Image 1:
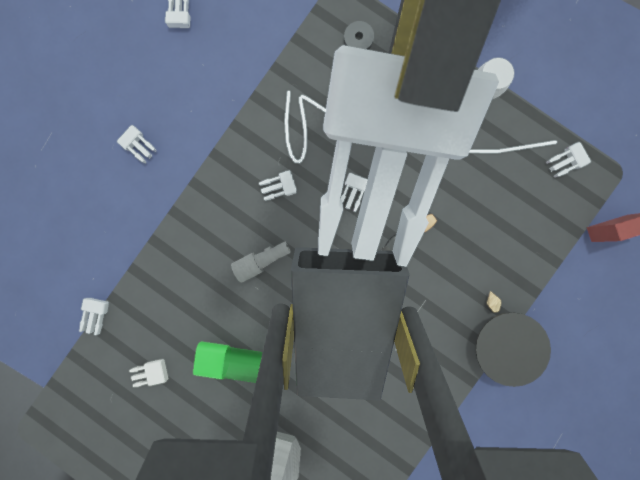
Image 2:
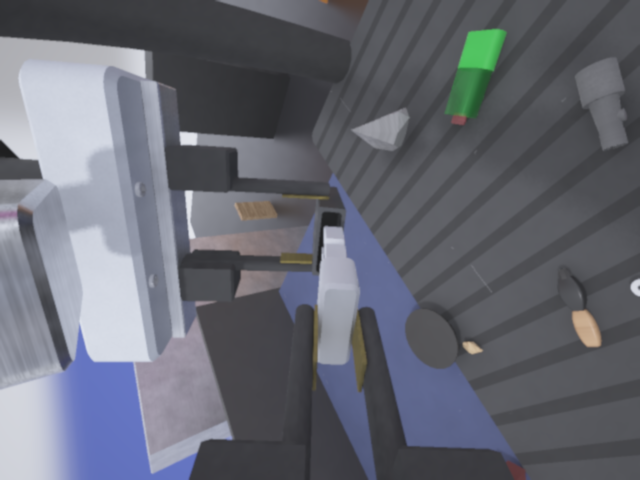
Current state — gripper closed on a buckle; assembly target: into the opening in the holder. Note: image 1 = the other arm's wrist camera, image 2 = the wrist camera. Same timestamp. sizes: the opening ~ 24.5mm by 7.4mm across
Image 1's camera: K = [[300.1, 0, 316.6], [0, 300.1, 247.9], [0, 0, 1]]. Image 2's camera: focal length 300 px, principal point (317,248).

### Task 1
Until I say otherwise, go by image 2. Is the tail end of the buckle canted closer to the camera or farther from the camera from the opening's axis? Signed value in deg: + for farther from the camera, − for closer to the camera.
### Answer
8

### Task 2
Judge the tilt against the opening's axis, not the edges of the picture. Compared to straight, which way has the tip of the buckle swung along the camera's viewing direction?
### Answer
Toward the camera

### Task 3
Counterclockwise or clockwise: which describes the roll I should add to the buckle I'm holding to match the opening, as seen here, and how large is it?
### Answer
Clockwise, 2°.

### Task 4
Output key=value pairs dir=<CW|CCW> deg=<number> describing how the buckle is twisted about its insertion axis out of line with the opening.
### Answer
dir=CCW deg=2

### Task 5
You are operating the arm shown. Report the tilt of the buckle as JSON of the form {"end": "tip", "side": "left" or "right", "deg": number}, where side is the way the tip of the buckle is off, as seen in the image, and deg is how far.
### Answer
{"end": "tip", "side": "right", "deg": 2}

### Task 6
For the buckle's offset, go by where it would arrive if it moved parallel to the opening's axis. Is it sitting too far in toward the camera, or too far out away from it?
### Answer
Too far out away from it
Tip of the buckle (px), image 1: (361,252)
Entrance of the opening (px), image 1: (349,260)
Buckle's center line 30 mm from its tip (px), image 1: (398,122)
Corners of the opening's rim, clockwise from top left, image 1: (300,250), (397,254), (403,272), (297,267)
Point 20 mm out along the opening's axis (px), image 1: (355,181)
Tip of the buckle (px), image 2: (330,252)
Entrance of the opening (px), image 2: (328,243)
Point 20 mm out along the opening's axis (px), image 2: (330,265)
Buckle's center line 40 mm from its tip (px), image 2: (336,329)
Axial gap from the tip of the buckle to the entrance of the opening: 1.6 mm
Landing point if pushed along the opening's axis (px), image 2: (330,251)
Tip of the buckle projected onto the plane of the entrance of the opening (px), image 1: (361,258)

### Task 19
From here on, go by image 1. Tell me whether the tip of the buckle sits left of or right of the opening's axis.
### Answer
Right

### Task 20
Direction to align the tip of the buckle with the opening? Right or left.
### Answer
Left

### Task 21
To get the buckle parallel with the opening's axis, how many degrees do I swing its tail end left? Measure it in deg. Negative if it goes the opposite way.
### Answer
8

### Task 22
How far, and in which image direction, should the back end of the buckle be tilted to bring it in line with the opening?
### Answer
8° to the left
